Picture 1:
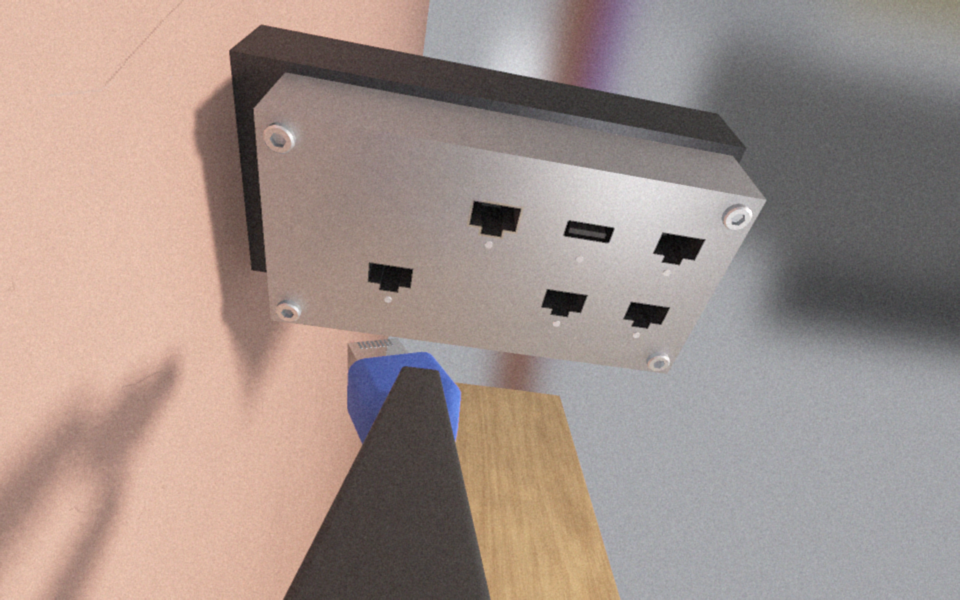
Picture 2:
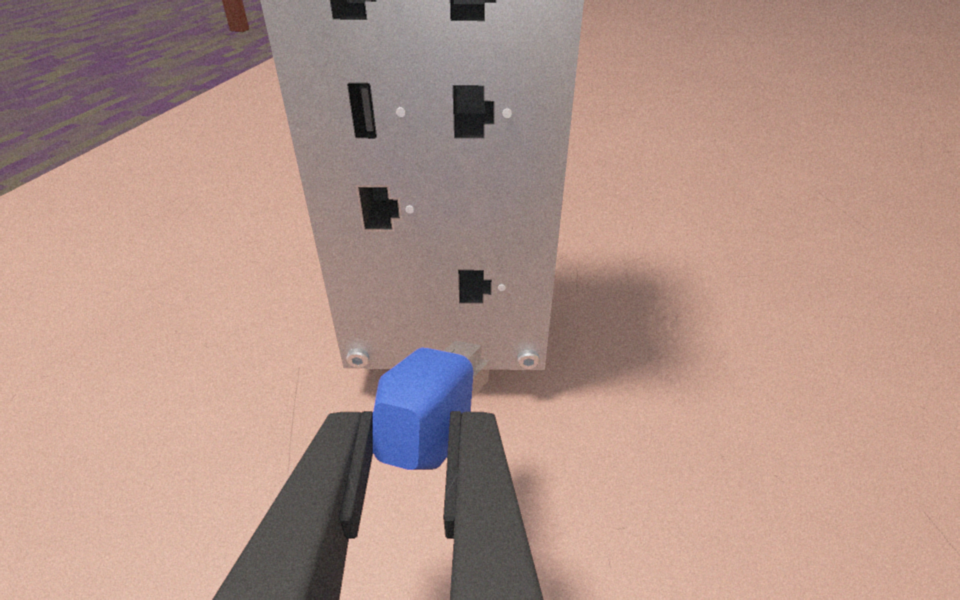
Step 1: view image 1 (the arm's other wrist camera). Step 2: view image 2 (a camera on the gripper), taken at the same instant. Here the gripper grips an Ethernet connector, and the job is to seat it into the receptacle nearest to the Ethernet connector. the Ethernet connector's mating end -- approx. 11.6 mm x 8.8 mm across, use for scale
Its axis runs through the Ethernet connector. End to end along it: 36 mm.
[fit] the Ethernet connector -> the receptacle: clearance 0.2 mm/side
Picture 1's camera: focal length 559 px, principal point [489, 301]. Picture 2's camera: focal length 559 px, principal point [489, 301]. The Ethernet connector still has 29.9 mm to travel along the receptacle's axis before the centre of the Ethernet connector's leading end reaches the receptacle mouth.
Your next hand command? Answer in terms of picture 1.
Swing the Ethernet connector's back end 20° left and 23° away from the camera, pivoting on its tip. Then push it straight in.
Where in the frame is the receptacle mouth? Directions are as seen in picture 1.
[390, 275]
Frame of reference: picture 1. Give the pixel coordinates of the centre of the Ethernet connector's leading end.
[372, 352]
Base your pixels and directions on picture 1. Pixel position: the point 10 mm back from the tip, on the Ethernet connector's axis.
[384, 372]
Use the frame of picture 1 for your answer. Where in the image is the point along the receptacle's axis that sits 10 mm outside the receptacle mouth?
[384, 298]
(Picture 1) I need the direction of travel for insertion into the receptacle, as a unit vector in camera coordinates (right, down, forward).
[0.00, -0.64, 0.77]
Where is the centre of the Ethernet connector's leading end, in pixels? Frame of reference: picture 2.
[467, 365]
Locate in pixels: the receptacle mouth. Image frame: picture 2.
[471, 287]
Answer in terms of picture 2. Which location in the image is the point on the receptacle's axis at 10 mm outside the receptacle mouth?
[470, 310]
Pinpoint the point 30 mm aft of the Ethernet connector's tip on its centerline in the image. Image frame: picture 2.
[409, 422]
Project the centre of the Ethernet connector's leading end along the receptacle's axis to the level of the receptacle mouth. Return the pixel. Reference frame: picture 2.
[470, 287]
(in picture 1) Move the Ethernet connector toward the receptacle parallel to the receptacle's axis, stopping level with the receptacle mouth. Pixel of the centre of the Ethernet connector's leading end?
[390, 275]
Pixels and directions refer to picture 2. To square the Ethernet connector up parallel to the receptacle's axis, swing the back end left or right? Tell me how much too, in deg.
Right, 20°
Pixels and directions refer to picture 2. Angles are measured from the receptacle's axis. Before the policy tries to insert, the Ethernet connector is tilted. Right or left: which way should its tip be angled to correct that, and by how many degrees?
Left, 20 degrees
